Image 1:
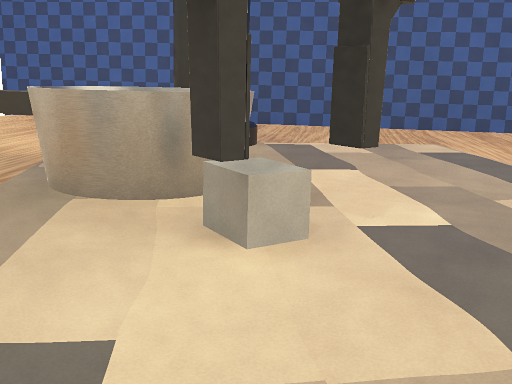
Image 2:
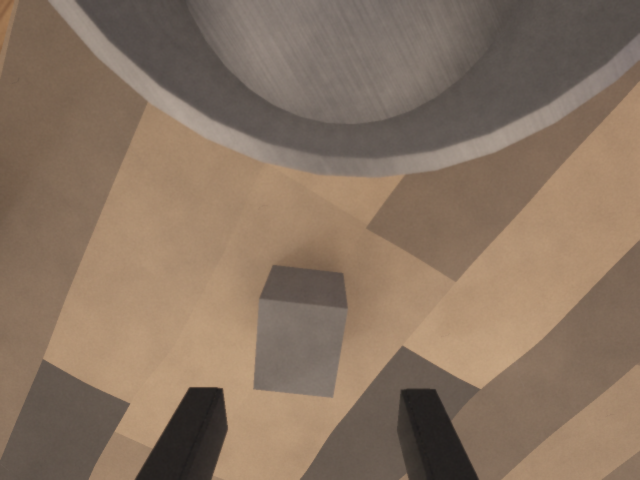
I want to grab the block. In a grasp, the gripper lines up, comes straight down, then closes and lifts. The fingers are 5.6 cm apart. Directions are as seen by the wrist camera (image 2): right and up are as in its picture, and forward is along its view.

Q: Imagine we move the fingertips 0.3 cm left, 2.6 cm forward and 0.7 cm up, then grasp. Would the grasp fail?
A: No

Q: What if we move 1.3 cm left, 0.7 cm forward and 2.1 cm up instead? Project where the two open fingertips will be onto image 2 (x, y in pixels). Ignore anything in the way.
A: (192, 338) and (354, 339)

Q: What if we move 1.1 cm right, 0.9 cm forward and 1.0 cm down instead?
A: (265, 422) and (424, 424)

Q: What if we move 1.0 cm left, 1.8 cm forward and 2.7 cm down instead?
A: (212, 454) and (359, 455)

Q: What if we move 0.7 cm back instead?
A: (218, 421) and (404, 422)

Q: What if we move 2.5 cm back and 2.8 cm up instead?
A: (196, 349) and (423, 350)
